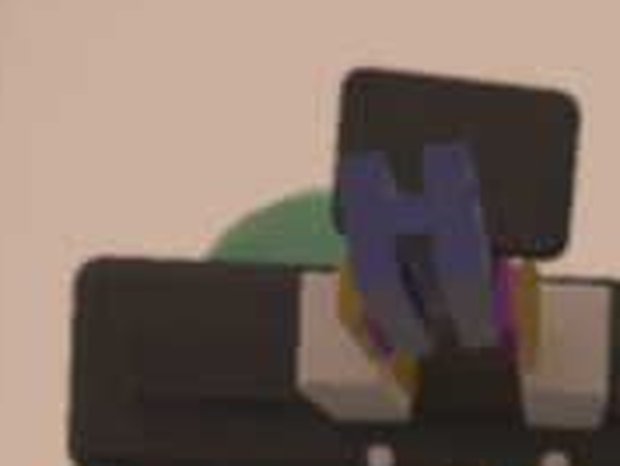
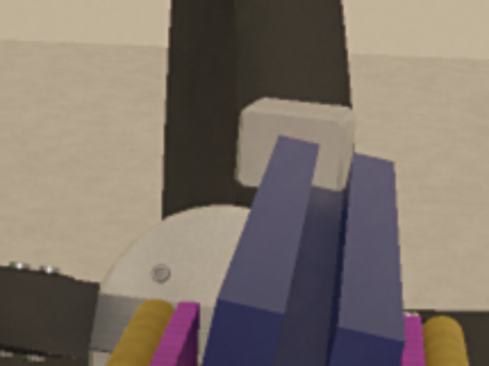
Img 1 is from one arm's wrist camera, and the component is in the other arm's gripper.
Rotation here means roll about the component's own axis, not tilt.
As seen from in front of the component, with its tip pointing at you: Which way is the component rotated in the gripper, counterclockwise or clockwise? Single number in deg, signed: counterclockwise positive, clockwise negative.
+10

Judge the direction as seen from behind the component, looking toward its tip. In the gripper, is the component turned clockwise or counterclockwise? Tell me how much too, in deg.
10° clockwise
